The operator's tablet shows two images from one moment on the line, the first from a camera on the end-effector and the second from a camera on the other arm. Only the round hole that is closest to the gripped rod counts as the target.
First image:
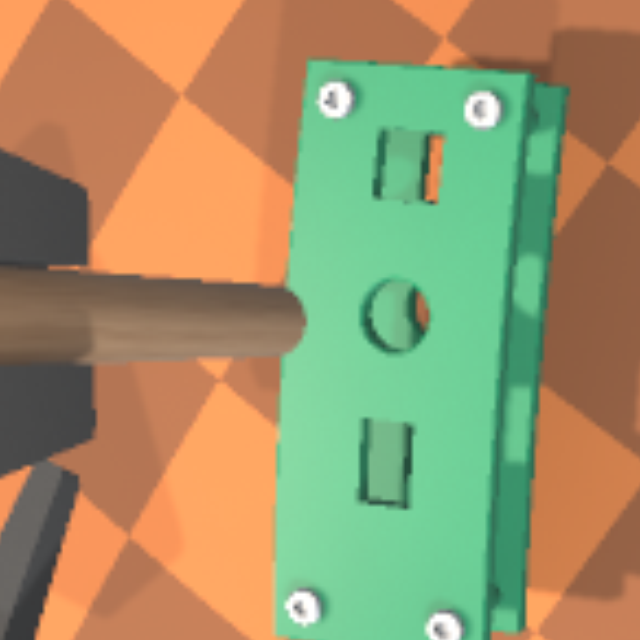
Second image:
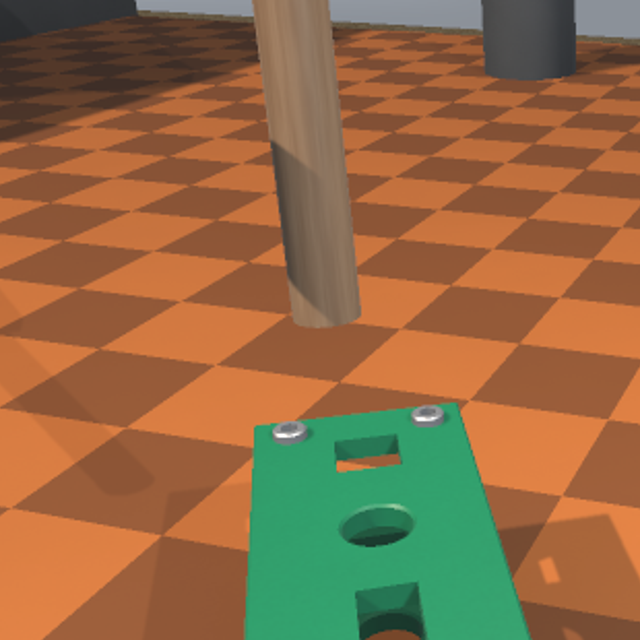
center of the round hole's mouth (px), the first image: (394, 315)
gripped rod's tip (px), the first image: (274, 321)
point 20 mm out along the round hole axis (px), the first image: (337, 326)
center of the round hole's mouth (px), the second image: (377, 524)
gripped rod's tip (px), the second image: (327, 316)
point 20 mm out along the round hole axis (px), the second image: (365, 393)
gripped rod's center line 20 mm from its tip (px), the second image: (308, 156)
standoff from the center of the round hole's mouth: 30.6 mm
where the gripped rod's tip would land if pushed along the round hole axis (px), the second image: (350, 524)
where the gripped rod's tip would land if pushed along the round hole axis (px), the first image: (370, 305)
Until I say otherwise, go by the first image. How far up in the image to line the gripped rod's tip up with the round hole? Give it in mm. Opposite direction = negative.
-1.8
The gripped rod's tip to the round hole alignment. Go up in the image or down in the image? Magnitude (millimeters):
1.8 mm down
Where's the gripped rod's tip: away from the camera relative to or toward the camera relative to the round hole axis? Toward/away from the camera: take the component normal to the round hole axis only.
away
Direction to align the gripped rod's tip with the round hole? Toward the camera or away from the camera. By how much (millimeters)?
3.3 mm toward
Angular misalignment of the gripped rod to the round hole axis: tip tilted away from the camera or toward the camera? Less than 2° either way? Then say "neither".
neither
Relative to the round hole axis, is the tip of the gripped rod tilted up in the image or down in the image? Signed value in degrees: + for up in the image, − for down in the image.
-4.3
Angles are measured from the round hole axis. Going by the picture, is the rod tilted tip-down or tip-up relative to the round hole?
tip-down
